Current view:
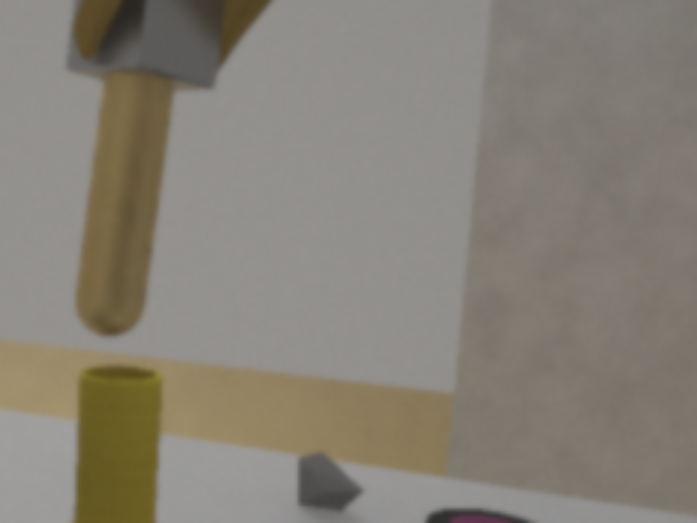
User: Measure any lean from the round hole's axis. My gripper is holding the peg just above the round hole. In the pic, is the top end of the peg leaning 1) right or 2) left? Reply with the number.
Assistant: 1
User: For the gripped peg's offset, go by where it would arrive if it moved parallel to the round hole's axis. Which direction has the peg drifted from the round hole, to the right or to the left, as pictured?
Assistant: It has drifted to the left.
